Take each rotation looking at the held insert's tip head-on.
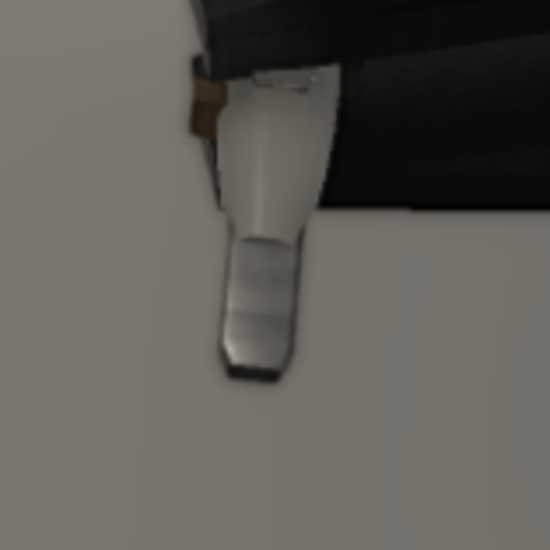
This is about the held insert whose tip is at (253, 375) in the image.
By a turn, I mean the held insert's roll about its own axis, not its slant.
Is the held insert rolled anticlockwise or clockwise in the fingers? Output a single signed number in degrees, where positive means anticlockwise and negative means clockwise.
-8
